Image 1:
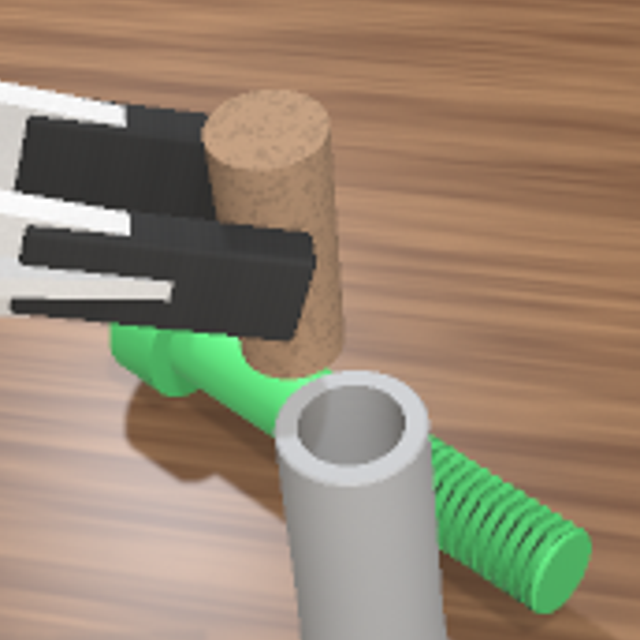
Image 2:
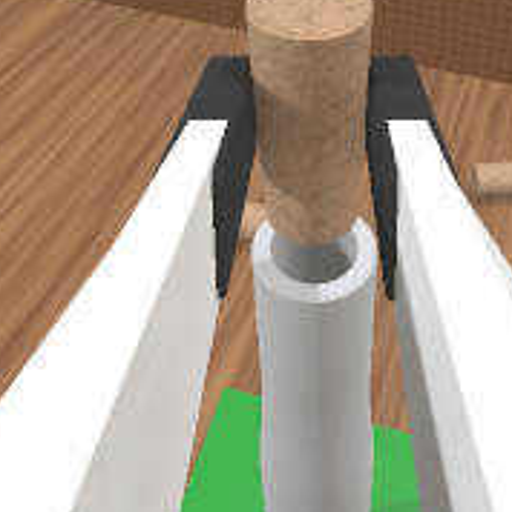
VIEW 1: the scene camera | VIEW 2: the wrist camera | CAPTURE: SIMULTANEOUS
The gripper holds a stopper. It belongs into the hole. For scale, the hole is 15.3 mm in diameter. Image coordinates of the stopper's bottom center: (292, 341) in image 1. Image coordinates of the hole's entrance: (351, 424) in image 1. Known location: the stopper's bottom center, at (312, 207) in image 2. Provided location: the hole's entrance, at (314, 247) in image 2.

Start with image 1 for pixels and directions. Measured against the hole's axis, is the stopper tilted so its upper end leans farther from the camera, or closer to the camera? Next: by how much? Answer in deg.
0 degrees
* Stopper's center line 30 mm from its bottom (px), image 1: (271, 170)
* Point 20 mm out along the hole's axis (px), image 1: (340, 320)
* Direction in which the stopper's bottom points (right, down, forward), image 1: [0.08, 0.80, 0.59]
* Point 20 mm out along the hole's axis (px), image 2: (313, 163)
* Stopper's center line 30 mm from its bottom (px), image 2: (309, 48)
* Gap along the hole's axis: 17.2 mm
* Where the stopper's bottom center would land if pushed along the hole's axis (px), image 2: (313, 279)
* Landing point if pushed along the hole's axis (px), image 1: (303, 430)
